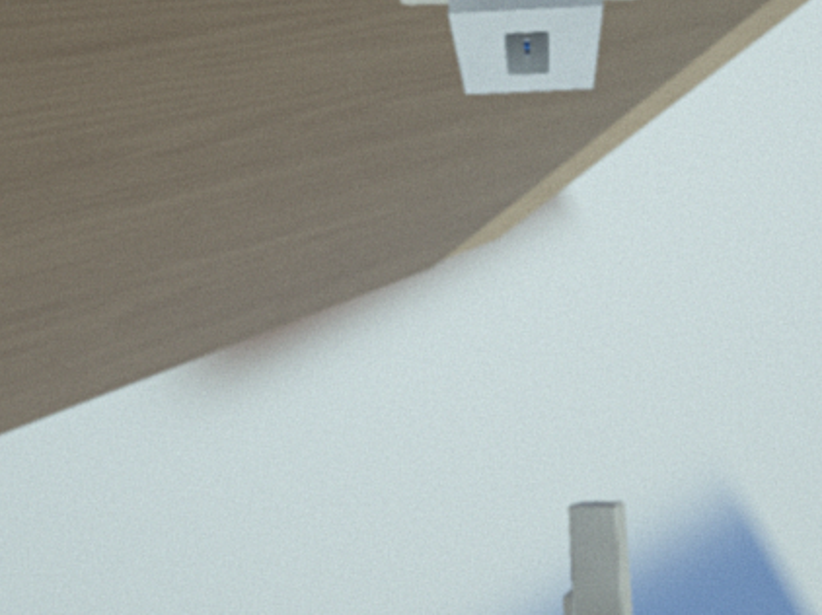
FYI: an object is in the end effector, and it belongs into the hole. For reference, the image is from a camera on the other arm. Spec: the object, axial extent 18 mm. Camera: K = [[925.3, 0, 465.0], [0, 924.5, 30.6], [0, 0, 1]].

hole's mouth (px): (527, 54)
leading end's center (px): (597, 502)
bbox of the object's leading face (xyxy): [567, 501, 625, 504]
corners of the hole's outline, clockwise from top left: (503, 33), (549, 30), (549, 73), (507, 75)
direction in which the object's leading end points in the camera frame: [0.00, -0.90, 0.43]
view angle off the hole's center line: 66°
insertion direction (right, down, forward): [-0.02, -0.90, 0.43]
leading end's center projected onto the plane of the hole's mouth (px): (566, 65)

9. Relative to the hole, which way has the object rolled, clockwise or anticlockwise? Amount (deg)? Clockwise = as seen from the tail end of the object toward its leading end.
anticlockwise, 8°

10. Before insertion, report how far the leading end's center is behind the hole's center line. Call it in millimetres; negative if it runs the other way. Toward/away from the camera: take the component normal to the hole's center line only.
4.4

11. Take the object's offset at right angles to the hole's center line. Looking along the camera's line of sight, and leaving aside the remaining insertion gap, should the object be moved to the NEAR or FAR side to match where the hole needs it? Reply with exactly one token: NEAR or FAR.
NEAR

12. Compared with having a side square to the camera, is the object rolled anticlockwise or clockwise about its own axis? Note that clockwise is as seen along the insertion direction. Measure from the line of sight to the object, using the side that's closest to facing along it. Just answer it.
anticlockwise
